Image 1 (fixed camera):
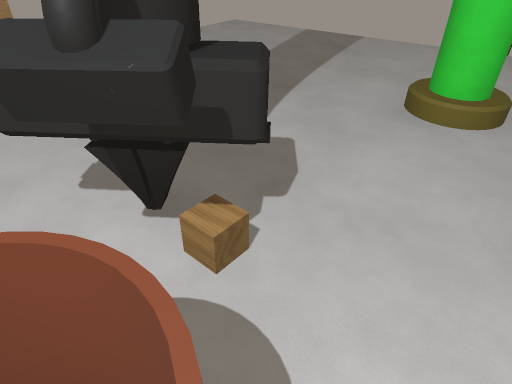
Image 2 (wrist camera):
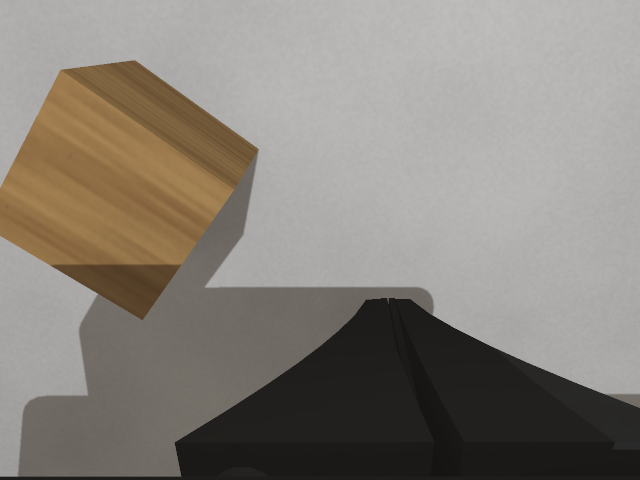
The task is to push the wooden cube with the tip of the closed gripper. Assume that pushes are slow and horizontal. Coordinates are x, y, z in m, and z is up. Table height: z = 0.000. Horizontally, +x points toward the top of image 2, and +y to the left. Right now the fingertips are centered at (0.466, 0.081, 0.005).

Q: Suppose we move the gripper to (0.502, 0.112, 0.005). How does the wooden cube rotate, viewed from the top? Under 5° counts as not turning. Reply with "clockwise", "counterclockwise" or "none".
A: counterclockwise

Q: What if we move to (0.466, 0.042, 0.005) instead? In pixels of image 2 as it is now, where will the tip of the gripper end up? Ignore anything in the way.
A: (596, 330)

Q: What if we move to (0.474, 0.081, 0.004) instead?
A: (387, 290)
